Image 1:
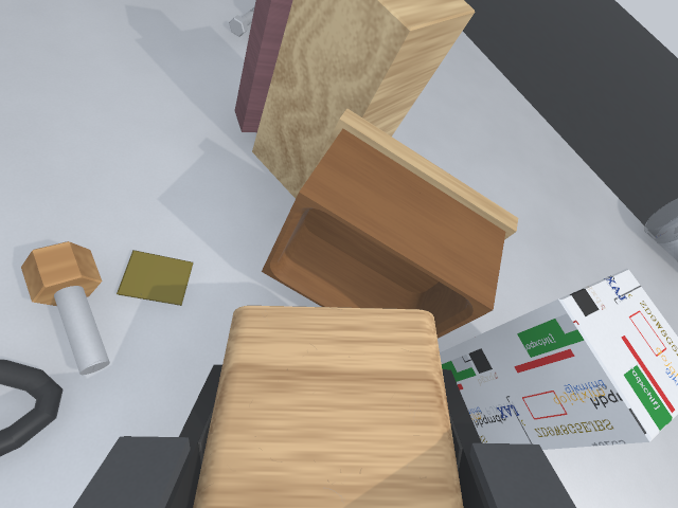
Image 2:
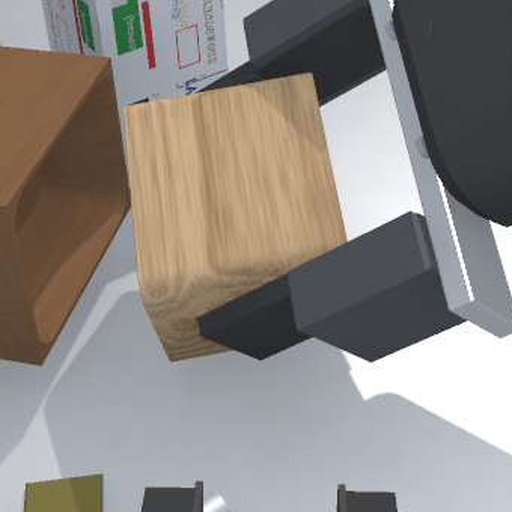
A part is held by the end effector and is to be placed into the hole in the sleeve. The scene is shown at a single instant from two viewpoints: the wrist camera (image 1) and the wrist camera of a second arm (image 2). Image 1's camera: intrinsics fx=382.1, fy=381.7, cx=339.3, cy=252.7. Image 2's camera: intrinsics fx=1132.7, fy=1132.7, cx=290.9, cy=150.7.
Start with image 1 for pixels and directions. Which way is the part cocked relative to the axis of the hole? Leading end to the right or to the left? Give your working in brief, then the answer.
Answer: Leading end at (333, 340)
30 mm back along its center line: (330, 441)
If it were straight, that would be at (292, 432)
The difference has a component of 38.6 px to the right
At about 3.63 px/mm, that's 38.6 / 3.63 = 10.6 mm
Its back end leans asin(10.6 / 30) = 21° that way, so its leading end points to the left
=> Left

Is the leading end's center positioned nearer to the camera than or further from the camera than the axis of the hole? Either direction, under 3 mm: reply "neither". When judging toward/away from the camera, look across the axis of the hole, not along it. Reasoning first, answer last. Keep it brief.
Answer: Image 1: leading end at (333, 340), hole at (361, 288)
Image 2: leading end at (147, 234), hole at (77, 205)
Let g be the gap along the axis, d the offset away from image 1's camera, and s the offset to the right in image 1
s ≈ -1.7 mm
In image 1 it looks 19.1 mm out along the axis: 0.84 g + 0.54 d = 19.1
In image 2 it looks 5.0 mm across the axis (down is positive): 0.6 d - 0.8 s = 5.0
Solving: g = 18.8 mm, d = 6.1 mm
=> Further

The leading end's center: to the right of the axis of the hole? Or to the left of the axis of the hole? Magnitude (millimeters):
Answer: Left, 1.7 mm

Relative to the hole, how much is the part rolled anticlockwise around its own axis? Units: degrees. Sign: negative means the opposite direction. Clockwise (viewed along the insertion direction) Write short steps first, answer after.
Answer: Across its leading end, its midline runs from (243, 338) to (422, 342)
Matched to the hole, that would run from (243, 322) to (410, 355)
So it's rolled about 22° anticlockwise
=> 22
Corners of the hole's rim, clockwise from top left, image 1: (306, 206), (475, 308), (401, 348), (271, 272)
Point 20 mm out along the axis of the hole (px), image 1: (339, 338)
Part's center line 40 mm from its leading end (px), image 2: (297, 206)
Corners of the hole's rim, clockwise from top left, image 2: (107, 75), (126, 203), (45, 345), (15, 208)
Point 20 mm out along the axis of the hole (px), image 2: (149, 215)
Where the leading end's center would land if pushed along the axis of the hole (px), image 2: (80, 225)
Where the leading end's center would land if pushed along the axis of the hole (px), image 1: (353, 295)

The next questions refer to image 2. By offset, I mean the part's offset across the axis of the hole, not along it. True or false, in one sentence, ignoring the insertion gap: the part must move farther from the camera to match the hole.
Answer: False, it must not move farther from the camera.

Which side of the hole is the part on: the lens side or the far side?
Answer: the far side
